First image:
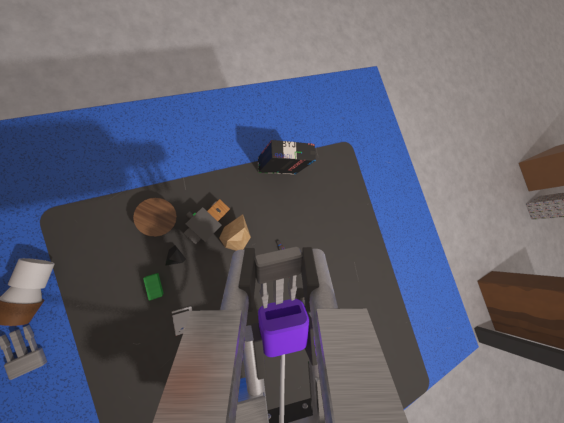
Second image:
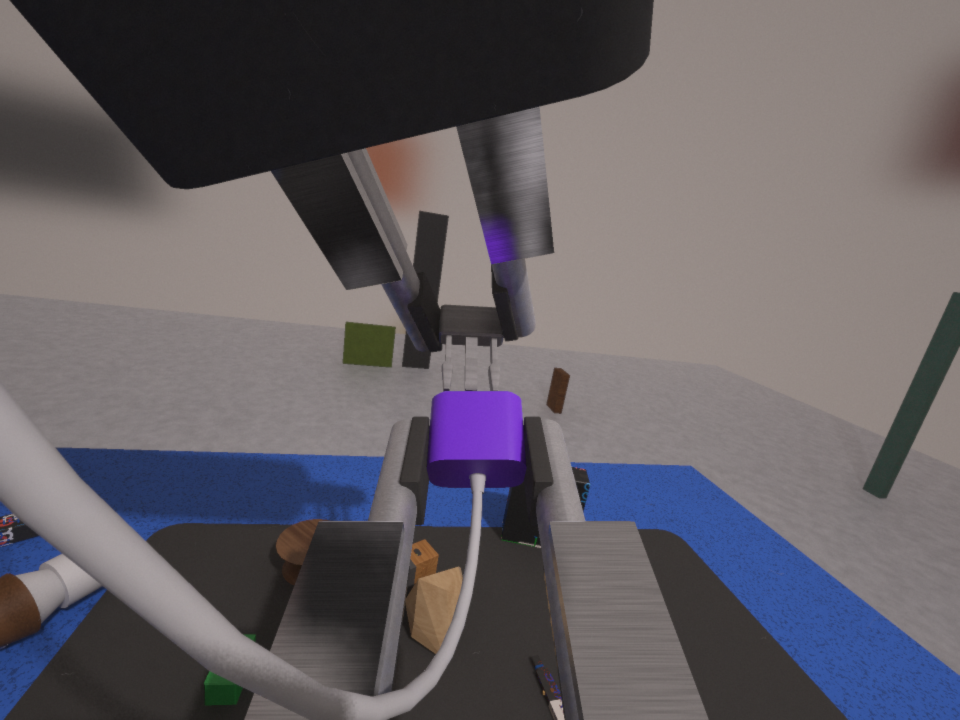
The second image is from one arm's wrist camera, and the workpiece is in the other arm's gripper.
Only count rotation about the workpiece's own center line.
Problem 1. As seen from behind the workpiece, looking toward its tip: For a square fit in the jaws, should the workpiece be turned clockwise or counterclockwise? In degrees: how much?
18 degrees clockwise

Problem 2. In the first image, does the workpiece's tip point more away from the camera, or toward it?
Away

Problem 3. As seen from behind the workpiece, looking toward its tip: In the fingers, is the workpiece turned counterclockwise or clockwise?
Counterclockwise

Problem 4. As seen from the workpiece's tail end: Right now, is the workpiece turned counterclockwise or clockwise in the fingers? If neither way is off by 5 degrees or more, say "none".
Counterclockwise

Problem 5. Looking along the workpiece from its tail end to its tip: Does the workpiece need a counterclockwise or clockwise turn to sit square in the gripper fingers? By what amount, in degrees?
18 degrees clockwise

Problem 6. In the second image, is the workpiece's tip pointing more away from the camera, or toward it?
Toward
